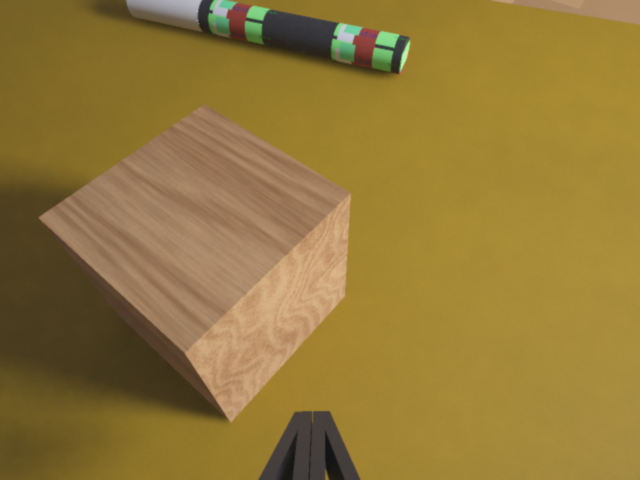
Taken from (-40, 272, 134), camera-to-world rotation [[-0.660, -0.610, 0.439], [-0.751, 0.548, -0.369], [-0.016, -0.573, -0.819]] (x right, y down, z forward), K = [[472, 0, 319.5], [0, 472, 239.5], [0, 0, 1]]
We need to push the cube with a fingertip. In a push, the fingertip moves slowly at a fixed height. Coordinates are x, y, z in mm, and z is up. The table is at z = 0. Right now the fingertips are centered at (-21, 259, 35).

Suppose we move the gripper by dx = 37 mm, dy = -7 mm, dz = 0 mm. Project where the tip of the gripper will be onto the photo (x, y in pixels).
(233, 285)

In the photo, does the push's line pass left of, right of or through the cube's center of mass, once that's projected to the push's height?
Through it

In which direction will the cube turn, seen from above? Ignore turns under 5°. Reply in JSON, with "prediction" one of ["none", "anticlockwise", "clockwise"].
{"prediction": "none"}

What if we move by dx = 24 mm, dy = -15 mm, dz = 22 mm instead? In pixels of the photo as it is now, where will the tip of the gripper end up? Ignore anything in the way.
(284, 248)

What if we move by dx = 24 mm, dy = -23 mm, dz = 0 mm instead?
(320, 283)

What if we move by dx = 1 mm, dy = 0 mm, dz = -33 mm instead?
(313, 455)

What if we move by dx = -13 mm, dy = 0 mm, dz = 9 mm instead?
(360, 473)

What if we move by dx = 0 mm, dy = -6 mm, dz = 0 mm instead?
(333, 407)

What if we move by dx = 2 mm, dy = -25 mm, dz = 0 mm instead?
(392, 341)
